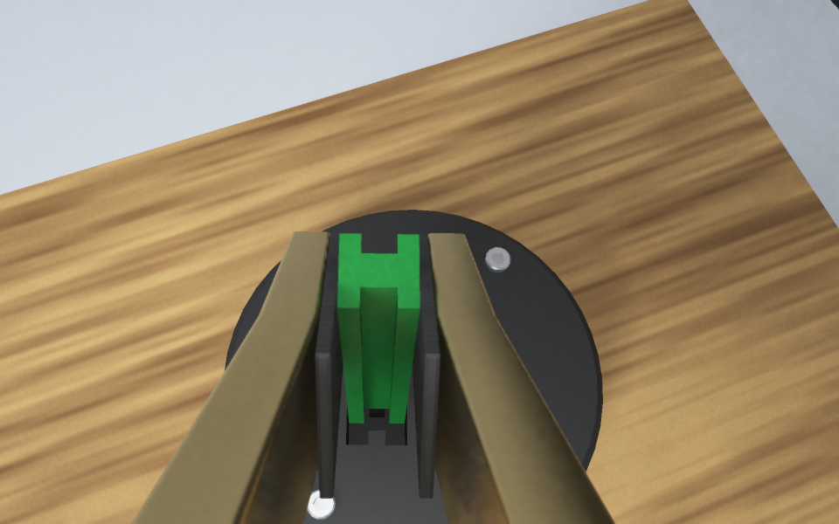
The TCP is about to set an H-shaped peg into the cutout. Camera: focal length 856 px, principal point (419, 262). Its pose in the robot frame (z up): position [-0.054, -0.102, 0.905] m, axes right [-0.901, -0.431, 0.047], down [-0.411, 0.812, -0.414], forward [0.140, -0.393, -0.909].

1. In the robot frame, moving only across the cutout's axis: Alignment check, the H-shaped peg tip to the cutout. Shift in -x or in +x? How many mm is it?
-x, 1 mm
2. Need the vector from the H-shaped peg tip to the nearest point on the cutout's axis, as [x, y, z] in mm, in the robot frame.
[-0.9, 1.9, 0.0]
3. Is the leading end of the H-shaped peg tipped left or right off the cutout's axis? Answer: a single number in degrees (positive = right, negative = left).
0
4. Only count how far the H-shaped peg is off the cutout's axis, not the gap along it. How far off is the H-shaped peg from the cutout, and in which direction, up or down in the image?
2 mm up
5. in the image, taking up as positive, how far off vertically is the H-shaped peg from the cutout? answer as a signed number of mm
+2 mm
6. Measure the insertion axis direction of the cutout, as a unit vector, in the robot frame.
[0.00, 0.00, -1.00]
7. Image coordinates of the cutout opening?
(377, 415)
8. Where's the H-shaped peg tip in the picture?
(377, 396)
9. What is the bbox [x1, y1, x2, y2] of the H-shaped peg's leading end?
[349, 370, 404, 423]
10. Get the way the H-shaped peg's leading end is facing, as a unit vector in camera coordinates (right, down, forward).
[-0.05, 0.42, 0.91]
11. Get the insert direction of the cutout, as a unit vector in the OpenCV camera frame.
[-0.05, 0.41, 0.91]
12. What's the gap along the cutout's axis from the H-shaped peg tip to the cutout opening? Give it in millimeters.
Unclear from nearly end-on: about 0 to 17 mm. A side view would help.
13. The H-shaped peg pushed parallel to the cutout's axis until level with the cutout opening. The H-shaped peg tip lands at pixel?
(377, 405)
